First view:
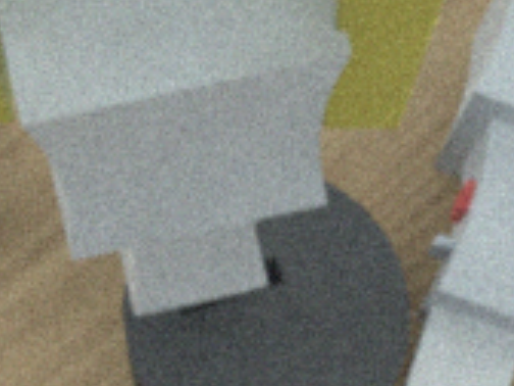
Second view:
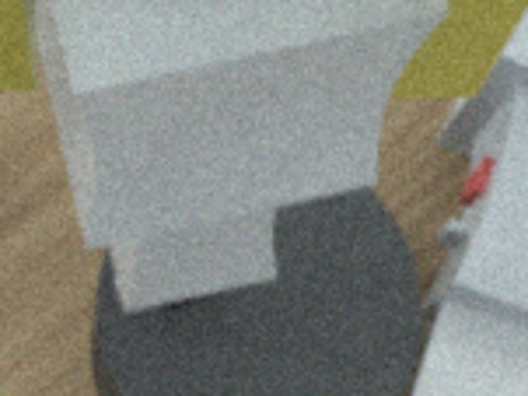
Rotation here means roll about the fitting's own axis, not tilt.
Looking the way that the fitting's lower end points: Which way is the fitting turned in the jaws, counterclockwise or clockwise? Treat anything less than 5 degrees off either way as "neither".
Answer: Counterclockwise

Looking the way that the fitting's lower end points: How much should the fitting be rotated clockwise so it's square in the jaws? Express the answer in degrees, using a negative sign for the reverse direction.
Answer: +14

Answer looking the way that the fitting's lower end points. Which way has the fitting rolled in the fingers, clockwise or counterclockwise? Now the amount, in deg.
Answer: 14 degrees counterclockwise

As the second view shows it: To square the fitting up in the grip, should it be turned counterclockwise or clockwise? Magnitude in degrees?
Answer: 14 degrees clockwise
